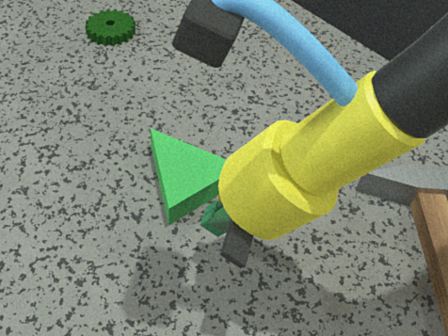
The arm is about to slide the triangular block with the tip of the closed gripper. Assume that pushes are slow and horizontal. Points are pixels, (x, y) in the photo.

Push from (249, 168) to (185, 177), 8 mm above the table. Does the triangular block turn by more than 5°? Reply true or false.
true
